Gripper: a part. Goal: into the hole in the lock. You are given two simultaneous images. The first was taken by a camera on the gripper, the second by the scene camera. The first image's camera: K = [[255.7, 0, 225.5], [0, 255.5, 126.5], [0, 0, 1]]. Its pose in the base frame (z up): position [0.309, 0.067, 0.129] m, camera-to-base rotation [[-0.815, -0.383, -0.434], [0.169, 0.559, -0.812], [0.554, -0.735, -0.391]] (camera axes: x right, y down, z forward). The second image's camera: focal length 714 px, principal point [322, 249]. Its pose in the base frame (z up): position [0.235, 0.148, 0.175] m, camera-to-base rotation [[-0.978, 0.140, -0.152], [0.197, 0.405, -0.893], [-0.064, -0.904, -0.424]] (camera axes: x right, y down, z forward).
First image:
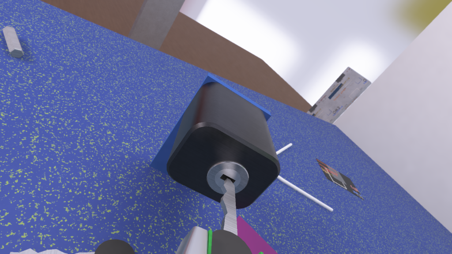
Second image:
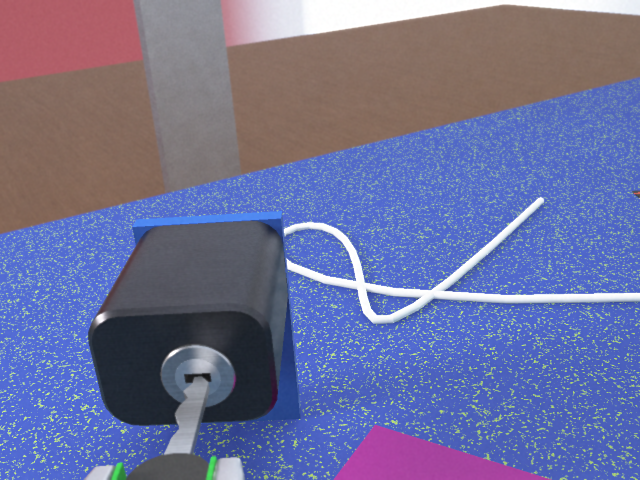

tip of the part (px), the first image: [227, 180]
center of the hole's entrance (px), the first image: [227, 179]
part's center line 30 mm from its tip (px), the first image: [228, 230]
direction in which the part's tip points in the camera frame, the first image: [-0.01, -0.46, 0.89]
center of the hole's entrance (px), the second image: [197, 378]
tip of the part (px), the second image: [198, 380]
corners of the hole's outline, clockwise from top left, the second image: [183, 374], [210, 372], [211, 382], [185, 383]
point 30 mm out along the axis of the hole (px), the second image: [177, 452]
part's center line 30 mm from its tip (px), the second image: [178, 453]
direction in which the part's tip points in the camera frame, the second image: [0.01, -0.41, 0.91]
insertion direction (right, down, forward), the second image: [0.01, -0.42, 0.91]
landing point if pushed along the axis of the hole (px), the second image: [198, 380]
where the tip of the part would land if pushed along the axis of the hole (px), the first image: [227, 180]

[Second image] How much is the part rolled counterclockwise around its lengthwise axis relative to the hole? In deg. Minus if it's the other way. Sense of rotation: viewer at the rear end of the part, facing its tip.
1

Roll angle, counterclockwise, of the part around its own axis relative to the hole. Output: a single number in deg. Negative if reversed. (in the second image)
1

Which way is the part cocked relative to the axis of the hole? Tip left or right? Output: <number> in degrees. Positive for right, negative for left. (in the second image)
0
